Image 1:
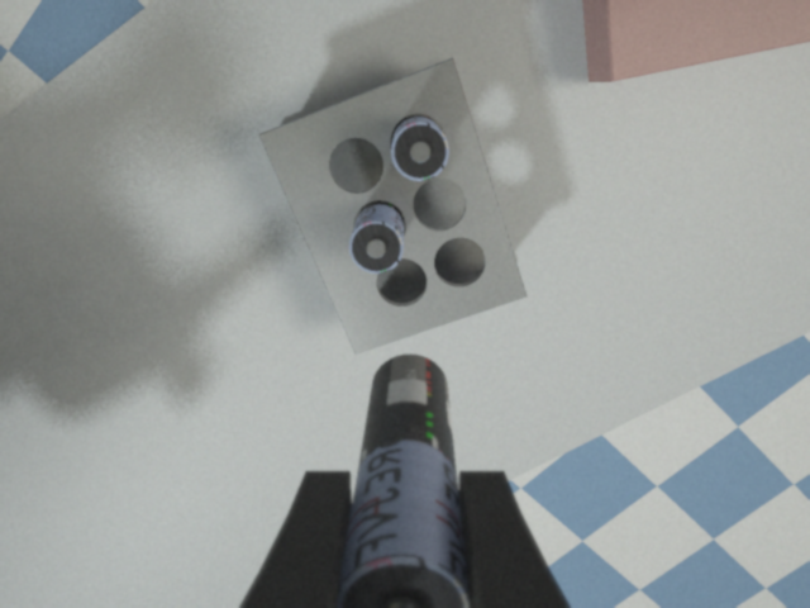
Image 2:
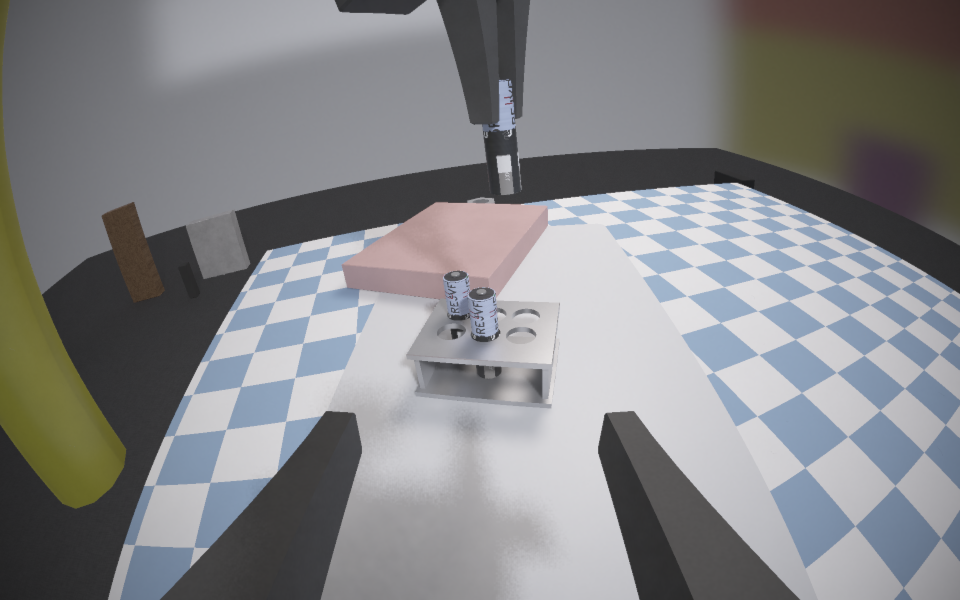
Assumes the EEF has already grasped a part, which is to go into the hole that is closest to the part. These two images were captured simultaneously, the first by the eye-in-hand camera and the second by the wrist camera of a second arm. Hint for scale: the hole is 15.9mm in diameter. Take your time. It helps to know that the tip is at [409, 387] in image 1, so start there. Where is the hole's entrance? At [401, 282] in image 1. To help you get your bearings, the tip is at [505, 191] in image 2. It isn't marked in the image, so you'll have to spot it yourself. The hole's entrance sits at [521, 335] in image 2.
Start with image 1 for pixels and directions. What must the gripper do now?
Shift the part 1.9 mm left and 4.8 mm away from the camera. Then guide it straight in.
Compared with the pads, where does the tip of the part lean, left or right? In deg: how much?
1° right
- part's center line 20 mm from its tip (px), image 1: [407, 449]
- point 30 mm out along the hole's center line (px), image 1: [401, 319]
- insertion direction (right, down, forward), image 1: [0.00, -0.35, 0.94]
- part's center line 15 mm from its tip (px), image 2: [502, 159]
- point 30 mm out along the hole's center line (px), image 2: [518, 284]
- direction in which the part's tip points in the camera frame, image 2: [0.12, 0.86, 0.50]
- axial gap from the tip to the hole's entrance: 75.2 mm
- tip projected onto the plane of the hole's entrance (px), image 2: [514, 331]
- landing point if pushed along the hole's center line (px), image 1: [407, 268]
